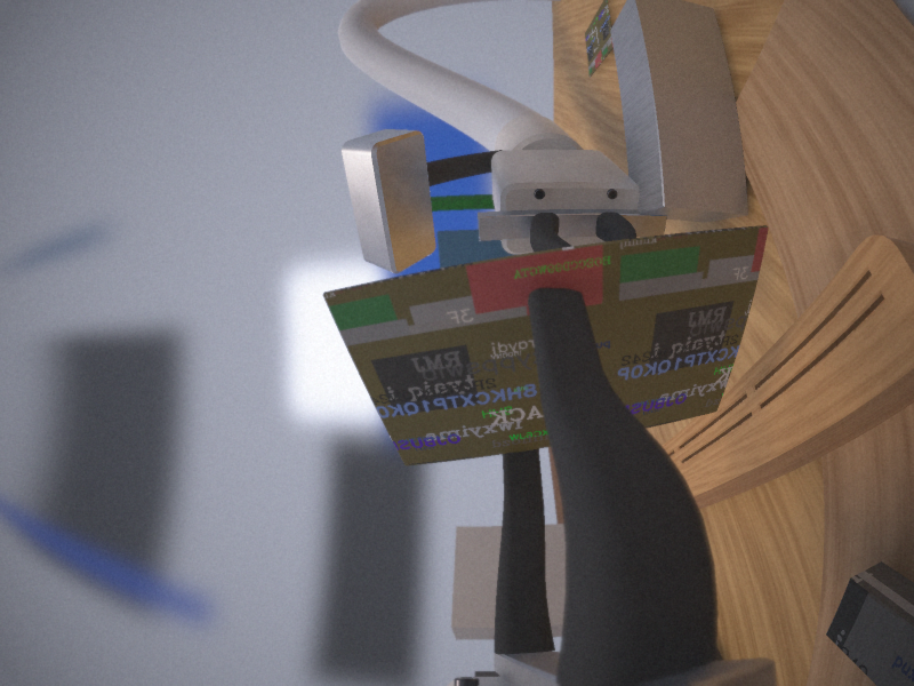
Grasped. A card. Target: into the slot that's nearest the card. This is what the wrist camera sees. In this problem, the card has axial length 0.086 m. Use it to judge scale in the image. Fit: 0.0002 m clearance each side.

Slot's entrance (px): x=805, y=340
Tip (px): x=742, y=333
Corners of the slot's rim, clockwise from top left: x=865, y=272, x=867, y=277, x=756, y=388, x=755, y=384
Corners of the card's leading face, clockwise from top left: x=765, y=231, x=768, y=233, x=718, y=408, x=717, y=405
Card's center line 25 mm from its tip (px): x=649, y=351
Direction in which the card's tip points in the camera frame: [0.98, -0.16, -0.11]
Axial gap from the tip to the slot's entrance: 21.3 mm
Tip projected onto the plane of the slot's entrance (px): x=803, y=332
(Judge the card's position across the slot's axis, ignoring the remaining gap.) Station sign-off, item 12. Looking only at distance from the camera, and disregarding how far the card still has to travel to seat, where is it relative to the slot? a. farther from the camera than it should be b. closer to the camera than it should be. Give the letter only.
a
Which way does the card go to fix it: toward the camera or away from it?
Toward the camera, 0.8 mm.
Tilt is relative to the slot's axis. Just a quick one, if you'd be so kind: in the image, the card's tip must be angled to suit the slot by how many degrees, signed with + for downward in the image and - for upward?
+8°
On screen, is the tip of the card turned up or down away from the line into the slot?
up
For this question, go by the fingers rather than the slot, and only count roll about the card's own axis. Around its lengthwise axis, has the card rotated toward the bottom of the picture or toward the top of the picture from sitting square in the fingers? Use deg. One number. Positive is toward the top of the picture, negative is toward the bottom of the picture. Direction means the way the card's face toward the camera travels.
10
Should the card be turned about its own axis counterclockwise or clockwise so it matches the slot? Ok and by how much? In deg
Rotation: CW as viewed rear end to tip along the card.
19° clockwise
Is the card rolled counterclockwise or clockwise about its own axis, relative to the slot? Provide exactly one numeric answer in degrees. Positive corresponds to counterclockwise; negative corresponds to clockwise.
19
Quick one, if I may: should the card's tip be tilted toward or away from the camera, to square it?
Away
